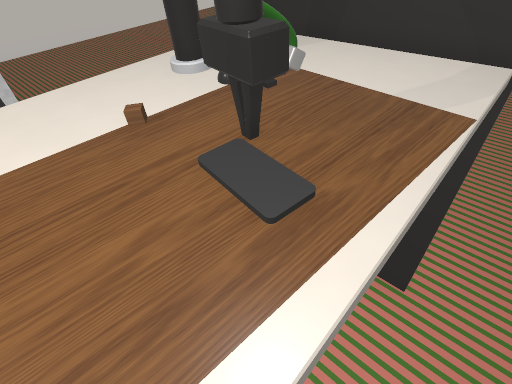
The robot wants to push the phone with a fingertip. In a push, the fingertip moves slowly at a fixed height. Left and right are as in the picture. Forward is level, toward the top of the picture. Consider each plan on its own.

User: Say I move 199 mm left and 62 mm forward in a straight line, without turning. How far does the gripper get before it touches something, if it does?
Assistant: About 159 mm

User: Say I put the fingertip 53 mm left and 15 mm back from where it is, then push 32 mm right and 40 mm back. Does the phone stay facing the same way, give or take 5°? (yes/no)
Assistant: yes

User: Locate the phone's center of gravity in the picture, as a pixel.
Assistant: [252, 174]
